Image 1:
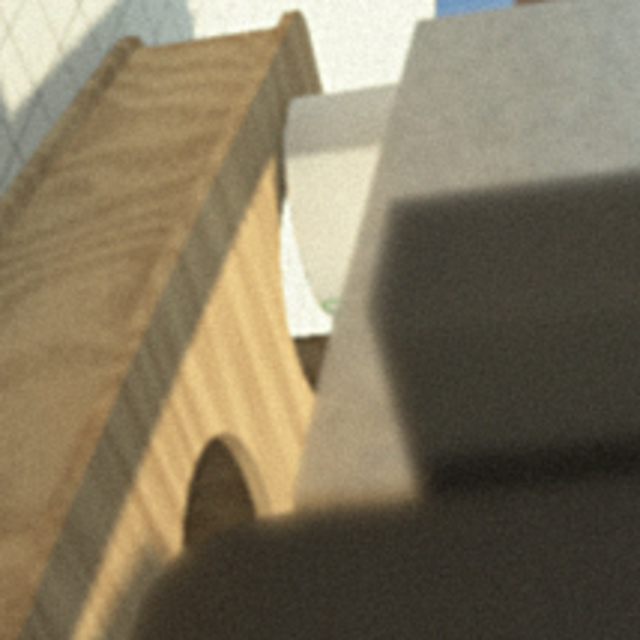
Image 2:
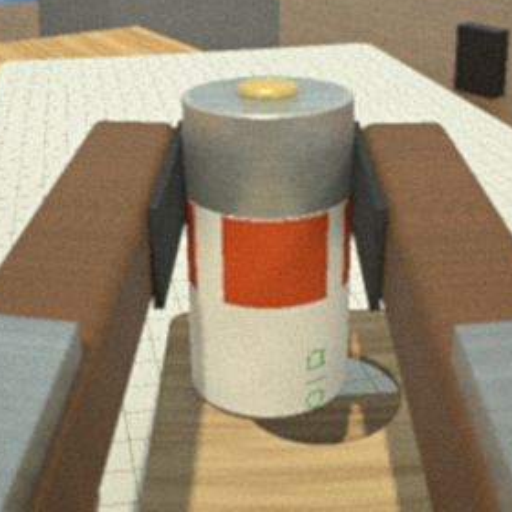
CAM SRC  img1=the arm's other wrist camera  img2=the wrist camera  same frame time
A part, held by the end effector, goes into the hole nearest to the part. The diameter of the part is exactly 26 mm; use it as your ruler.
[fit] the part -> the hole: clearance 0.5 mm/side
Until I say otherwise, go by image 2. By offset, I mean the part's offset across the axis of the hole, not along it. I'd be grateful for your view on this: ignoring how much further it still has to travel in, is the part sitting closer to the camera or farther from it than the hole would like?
farther
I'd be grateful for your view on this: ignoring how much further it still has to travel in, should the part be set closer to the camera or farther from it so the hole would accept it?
closer
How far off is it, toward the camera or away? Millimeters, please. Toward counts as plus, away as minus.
-3.8 mm
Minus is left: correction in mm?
8.7 mm
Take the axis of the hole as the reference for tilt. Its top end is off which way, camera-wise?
Away from the camera.
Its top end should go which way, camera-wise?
Toward the camera.
